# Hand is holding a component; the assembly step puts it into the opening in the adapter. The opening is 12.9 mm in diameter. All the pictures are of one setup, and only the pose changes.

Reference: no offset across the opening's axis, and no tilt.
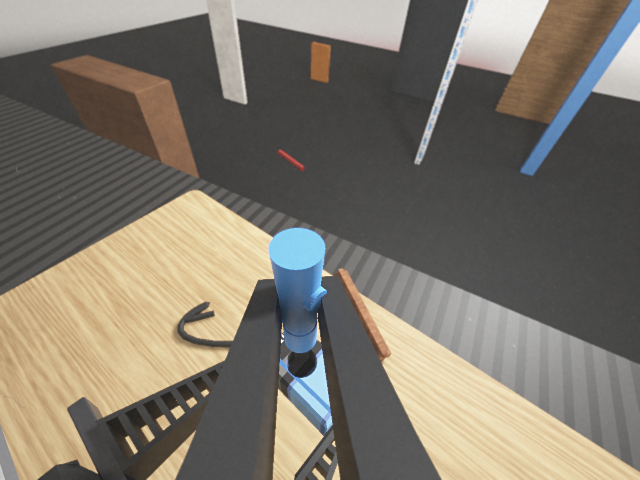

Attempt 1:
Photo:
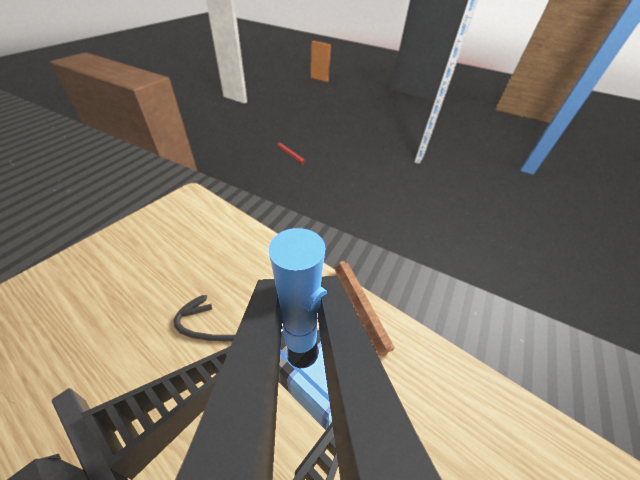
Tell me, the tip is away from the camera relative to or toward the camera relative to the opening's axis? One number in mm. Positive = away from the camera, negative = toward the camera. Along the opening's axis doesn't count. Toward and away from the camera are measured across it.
0.1

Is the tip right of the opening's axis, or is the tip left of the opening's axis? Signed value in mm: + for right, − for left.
-0.4

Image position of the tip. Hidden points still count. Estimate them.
(300, 337)

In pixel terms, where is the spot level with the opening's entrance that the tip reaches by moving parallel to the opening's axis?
(301, 351)

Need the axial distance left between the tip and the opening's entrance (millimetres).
12.1 mm

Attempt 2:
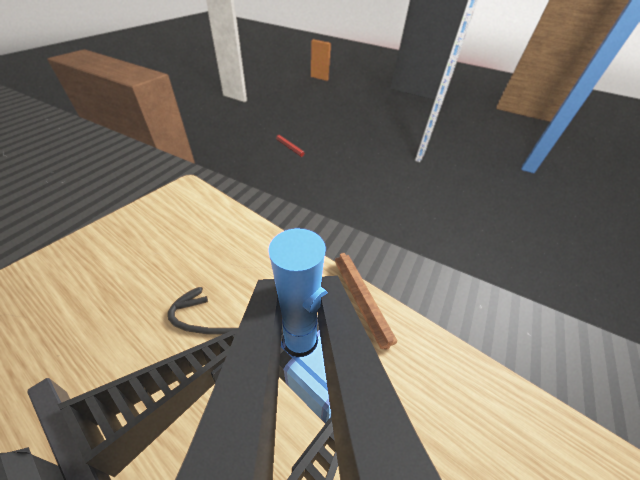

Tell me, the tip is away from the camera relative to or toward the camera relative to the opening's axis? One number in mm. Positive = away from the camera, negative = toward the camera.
0.4

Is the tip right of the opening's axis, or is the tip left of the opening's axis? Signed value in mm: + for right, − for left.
0.1

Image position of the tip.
(300, 337)

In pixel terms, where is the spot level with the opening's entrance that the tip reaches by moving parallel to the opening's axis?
(300, 338)

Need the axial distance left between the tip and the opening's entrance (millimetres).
0.8 mm

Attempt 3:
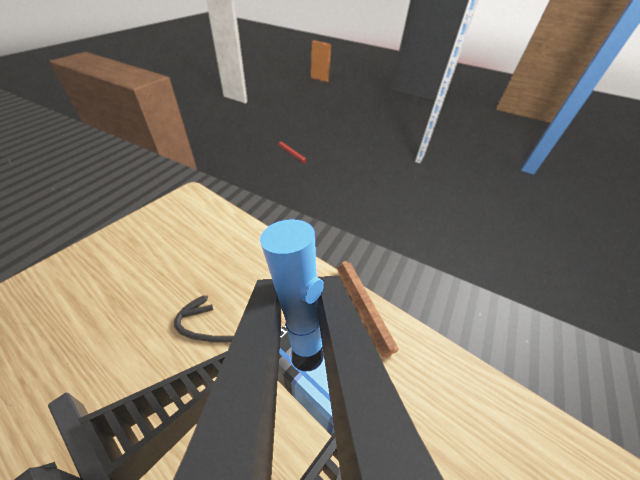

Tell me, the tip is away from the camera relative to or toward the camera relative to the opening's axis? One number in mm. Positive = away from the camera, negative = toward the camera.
0.1

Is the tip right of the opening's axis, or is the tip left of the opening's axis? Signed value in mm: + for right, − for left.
0.1

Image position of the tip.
(307, 342)

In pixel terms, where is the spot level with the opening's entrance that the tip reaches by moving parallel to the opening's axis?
(307, 354)

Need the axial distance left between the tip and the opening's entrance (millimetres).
10.4 mm

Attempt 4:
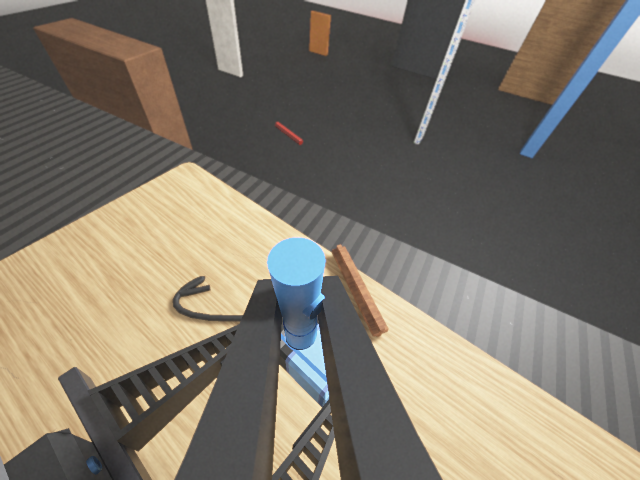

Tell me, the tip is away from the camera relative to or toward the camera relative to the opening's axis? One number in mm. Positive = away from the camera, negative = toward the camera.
-4.2

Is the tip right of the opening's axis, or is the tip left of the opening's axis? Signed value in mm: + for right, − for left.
0.3

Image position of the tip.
(301, 333)

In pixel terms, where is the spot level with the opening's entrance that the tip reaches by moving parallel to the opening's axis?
(301, 344)

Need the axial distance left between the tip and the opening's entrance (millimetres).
10.8 mm

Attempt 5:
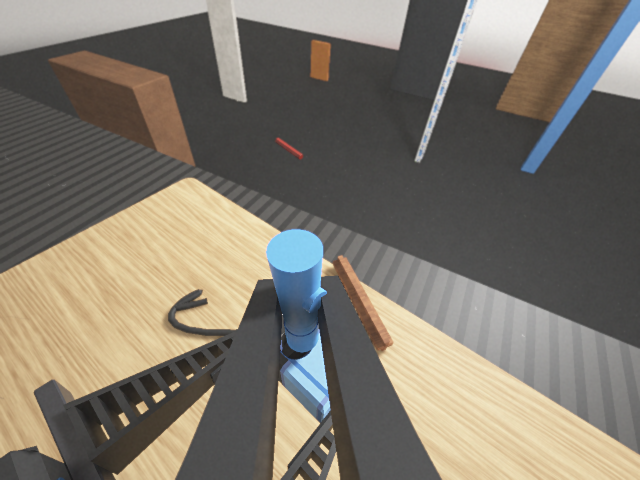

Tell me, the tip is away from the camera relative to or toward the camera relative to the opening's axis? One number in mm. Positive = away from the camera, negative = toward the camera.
-0.6

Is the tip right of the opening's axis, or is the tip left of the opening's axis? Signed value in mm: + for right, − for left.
2.4

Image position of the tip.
(302, 337)

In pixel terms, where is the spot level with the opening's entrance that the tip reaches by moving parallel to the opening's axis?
(302, 343)

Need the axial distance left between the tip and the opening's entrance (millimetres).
5.3 mm

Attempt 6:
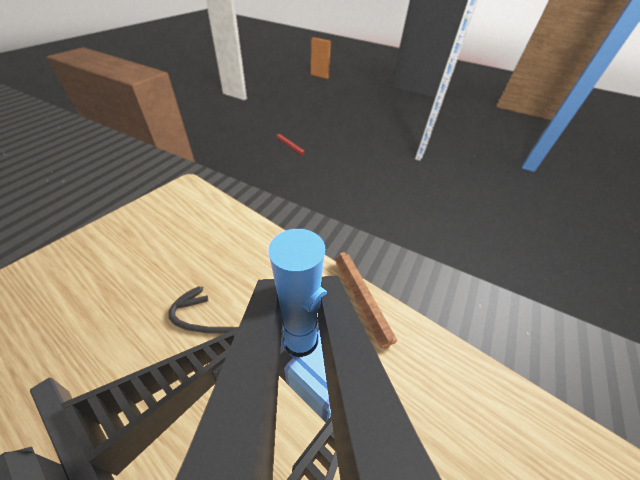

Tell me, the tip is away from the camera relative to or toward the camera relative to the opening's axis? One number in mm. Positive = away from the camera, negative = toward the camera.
0.1

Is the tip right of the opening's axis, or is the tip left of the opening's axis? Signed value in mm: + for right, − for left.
0.0

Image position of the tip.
(300, 337)

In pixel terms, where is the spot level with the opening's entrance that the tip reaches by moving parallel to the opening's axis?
(300, 339)

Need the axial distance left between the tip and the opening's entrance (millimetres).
1.4 mm

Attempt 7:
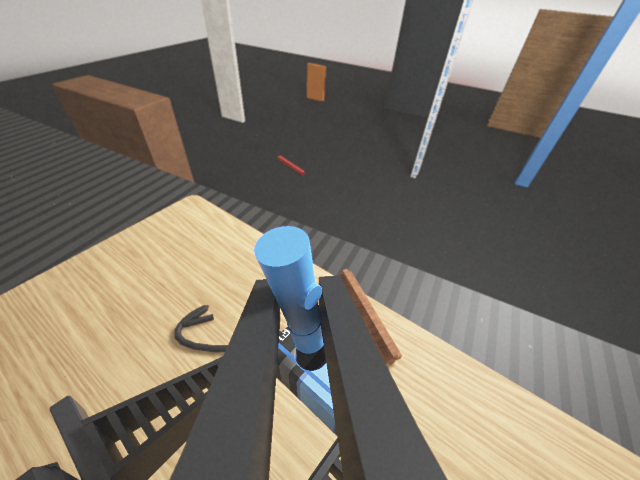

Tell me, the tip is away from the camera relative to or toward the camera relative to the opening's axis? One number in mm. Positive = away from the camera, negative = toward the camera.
1.3

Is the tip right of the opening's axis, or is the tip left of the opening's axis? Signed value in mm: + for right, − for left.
-0.7

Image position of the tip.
(309, 338)

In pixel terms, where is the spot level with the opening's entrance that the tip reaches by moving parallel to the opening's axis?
(309, 350)

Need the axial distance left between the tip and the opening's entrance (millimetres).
9.2 mm
